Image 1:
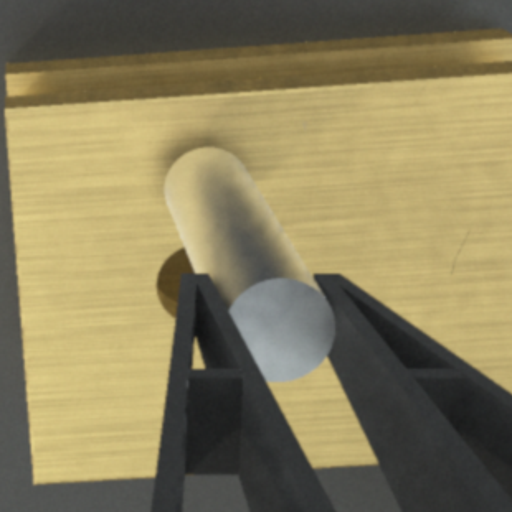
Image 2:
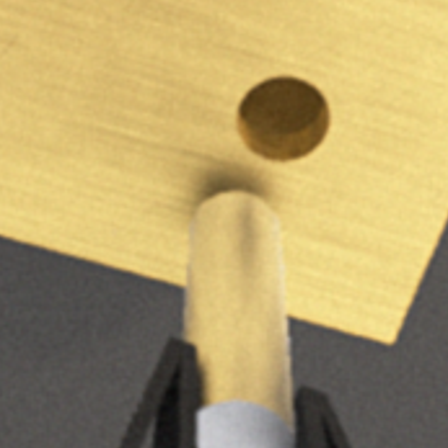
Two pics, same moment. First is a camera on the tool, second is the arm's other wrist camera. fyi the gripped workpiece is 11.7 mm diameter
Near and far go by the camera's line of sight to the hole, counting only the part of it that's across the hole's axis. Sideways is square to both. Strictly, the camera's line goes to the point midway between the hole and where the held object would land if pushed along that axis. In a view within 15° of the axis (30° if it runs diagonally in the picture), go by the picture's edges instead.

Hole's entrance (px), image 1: [199, 285]
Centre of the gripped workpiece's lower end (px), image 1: [207, 188]
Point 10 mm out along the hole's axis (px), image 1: [208, 312]
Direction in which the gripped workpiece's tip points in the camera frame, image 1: [0.00, -0.20, 0.98]
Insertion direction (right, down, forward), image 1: [0.03, -0.18, 0.98]
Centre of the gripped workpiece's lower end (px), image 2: [234, 233]
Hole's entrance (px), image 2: [283, 119]
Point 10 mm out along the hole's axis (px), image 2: [287, 153]
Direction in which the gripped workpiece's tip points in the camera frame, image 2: [-0.02, -0.30, 0.95]
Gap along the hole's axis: 4.1 mm
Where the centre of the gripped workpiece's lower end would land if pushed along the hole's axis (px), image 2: [234, 218]
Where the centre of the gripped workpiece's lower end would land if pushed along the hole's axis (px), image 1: [203, 179]
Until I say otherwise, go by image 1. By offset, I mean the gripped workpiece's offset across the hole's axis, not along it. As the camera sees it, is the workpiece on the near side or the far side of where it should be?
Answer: the near side
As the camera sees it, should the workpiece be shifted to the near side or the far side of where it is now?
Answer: the far side
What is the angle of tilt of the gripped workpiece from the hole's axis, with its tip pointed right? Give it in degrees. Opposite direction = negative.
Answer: -1
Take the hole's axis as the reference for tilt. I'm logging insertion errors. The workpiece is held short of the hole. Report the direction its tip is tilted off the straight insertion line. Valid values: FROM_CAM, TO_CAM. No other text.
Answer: TO_CAM
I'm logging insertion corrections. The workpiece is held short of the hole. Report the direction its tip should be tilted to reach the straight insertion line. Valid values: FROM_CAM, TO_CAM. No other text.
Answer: FROM_CAM
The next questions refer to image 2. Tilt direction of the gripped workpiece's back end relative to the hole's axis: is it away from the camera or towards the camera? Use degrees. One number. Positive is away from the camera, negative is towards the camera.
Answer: -2
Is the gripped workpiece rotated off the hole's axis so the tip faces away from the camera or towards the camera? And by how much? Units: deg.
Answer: Away, 2 deg
